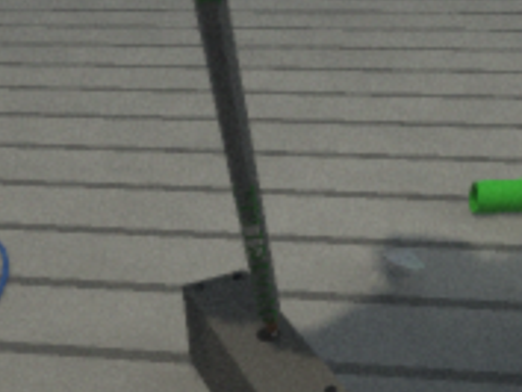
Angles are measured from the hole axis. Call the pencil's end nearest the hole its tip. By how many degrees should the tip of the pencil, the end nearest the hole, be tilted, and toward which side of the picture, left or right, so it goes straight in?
7.0° to the left
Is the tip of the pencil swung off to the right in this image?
Yes.
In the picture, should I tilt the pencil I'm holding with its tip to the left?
Yes
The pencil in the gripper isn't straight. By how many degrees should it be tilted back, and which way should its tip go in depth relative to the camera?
10.7°, tip toward the camera
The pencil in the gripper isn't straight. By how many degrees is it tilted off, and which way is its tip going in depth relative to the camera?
10.7°, tip away from the camera
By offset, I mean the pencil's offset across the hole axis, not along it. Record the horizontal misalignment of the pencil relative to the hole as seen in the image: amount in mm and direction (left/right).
1.9 mm right
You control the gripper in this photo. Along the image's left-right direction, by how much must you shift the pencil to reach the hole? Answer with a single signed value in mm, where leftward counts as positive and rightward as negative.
+1.9 mm
